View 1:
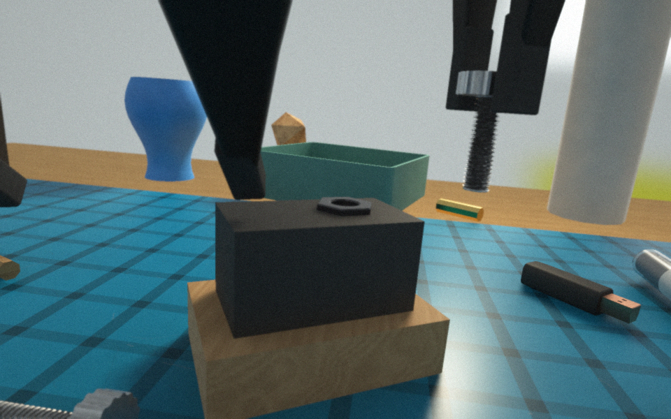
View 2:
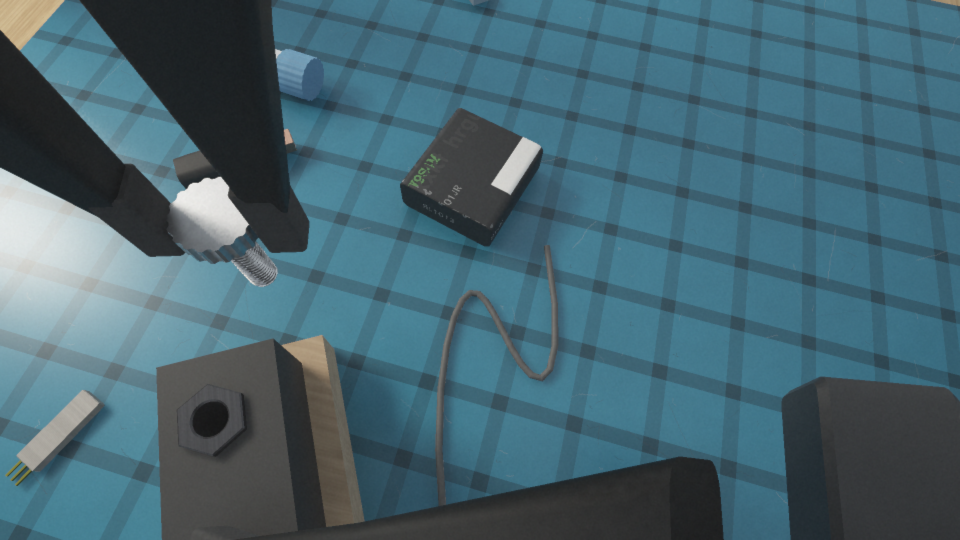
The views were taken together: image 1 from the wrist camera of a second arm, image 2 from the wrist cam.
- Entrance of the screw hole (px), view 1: (345,202)
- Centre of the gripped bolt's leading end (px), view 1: (475,189)
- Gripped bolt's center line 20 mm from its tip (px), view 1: (485,123)
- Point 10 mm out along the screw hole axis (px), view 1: (347,171)
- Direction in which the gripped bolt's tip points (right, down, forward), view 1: [-0.07, 0.96, 0.25]
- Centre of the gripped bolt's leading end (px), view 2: (263,274)
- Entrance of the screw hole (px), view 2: (209,418)
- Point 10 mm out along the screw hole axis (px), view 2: (191,413)
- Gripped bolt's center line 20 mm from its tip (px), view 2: (235,242)
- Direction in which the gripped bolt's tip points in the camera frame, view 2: [-0.03, 0.41, 0.91]
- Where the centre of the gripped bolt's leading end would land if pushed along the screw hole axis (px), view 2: (273,285)
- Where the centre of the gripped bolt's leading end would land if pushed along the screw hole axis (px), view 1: (471,214)

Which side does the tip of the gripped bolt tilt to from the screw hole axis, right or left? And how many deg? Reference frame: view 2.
0 deg
